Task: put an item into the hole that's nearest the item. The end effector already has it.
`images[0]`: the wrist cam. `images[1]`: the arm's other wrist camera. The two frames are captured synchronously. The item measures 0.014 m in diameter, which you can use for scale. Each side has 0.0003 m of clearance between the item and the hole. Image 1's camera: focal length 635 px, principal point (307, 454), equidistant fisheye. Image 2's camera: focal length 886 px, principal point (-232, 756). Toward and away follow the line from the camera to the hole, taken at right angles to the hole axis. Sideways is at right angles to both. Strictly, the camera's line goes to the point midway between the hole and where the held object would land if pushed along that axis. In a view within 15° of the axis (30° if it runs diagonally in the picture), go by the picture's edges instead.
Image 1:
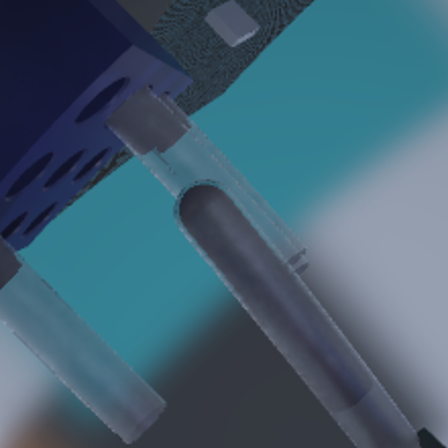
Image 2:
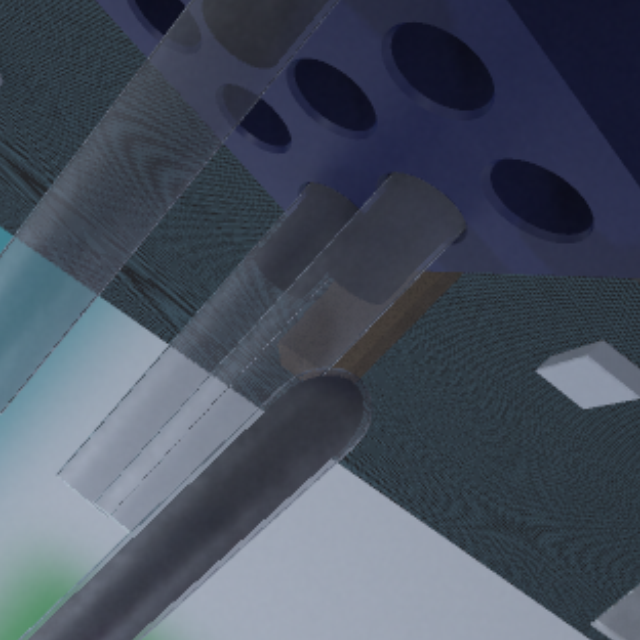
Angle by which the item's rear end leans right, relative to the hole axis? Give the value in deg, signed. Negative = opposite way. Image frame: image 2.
-3
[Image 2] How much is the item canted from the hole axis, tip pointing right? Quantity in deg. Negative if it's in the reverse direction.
3
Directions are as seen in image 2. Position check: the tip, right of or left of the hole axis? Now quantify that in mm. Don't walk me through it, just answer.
0.3 mm left
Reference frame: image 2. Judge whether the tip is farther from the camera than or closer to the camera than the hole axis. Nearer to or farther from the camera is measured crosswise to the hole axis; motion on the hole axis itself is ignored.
Farther
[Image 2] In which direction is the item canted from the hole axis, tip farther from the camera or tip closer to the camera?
Farther
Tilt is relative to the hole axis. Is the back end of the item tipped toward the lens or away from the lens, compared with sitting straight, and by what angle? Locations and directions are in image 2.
Toward the lens, 2°
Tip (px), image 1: (186, 187)
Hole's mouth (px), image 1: (102, 102)
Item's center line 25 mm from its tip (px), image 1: (256, 273)
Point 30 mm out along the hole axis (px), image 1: (193, 198)
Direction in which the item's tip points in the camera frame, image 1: [-0.60, -0.70, -0.39]
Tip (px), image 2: (356, 380)
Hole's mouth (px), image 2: (535, 202)
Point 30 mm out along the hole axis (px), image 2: (343, 397)
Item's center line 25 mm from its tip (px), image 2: (214, 512)
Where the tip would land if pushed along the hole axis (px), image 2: (529, 204)
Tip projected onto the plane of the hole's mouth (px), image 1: (105, 101)
